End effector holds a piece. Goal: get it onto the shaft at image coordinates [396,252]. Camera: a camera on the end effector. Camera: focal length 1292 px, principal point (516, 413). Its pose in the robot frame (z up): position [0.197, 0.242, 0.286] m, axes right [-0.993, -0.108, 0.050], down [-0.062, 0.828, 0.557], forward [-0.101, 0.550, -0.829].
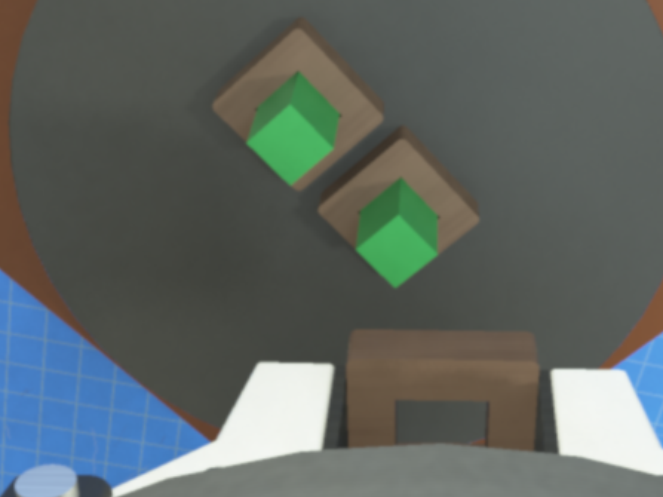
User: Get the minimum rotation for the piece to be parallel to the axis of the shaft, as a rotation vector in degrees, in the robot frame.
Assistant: [0, 0, 0]
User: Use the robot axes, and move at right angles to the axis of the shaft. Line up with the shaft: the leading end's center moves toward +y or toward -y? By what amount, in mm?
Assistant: 14.1 mm +y
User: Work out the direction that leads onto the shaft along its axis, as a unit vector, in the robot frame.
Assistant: [0.00, 0.00, -1.00]
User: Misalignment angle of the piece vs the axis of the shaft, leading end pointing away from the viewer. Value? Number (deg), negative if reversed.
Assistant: 0
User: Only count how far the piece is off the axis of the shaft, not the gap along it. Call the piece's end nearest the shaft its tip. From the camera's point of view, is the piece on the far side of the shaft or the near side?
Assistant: The near side
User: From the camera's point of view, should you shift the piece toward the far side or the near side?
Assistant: The far side
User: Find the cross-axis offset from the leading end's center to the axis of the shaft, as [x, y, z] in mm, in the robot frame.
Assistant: [5.2, 14.1, 0.0]
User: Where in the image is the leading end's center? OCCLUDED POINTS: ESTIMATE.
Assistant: (441, 406)
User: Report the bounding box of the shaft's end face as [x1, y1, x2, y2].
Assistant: [355, 214, 437, 288]
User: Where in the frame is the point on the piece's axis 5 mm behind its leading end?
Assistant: (441, 435)
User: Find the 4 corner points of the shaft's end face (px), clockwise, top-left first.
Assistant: (355, 249), (398, 214), (437, 254), (395, 288)
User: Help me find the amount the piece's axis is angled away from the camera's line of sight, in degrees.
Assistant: 34
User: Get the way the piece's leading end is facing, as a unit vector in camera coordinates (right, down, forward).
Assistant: [-0.05, -0.56, 0.83]
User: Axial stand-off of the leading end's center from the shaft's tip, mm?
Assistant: 61.0 mm
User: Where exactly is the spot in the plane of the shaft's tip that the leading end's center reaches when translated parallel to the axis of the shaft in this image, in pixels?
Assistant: (440, 163)
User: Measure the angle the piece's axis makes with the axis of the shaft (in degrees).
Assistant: 0
